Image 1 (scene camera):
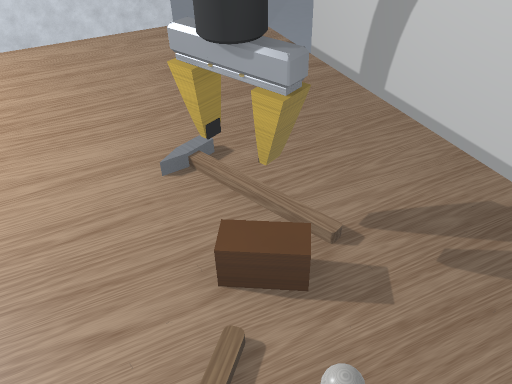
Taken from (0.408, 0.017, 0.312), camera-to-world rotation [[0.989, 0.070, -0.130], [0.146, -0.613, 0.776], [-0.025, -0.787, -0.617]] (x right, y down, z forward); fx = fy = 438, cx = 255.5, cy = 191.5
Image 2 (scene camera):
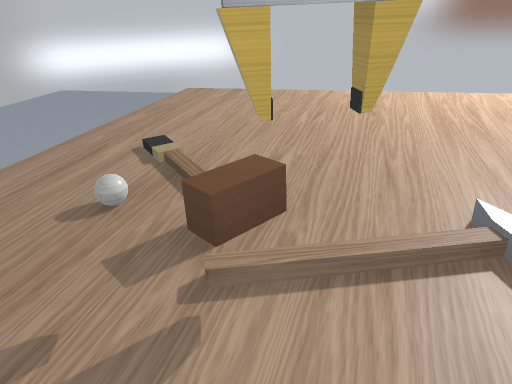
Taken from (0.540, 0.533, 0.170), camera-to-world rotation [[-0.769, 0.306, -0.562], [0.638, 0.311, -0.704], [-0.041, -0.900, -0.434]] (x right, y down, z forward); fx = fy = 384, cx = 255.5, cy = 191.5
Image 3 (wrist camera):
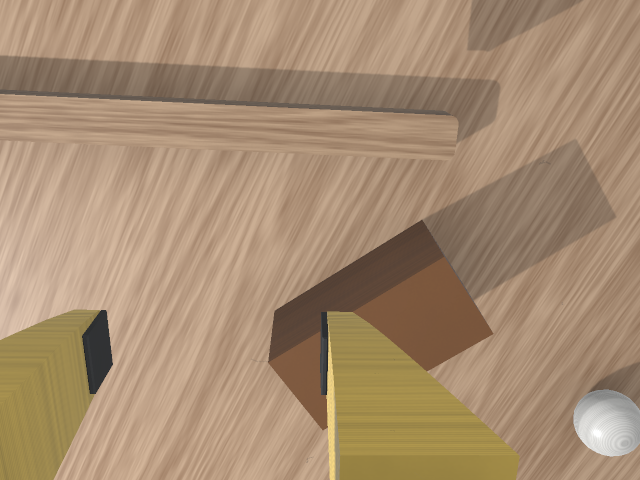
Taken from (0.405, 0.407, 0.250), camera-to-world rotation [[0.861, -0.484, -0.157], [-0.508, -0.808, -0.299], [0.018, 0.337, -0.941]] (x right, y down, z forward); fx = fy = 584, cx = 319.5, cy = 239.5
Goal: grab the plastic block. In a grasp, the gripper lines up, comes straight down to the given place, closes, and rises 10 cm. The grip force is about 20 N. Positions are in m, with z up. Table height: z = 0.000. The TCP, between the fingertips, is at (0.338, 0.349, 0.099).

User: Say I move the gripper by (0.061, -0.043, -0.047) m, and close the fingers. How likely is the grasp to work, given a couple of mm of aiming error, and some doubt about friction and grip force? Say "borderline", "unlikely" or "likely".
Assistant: unlikely

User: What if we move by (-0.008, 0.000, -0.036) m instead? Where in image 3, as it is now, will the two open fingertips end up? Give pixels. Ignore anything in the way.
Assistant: (124, 297) and (298, 299)

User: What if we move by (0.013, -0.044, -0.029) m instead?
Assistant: (241, 374) and (411, 375)

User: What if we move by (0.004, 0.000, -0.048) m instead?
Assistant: (161, 267) and (328, 268)

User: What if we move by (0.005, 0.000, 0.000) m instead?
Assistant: (124, 329) and (335, 330)

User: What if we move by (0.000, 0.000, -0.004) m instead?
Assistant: (115, 330) and (320, 332)

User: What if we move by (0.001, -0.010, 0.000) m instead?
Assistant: (133, 362) and (340, 363)

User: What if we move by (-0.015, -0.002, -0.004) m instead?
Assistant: (78, 360) and (281, 361)
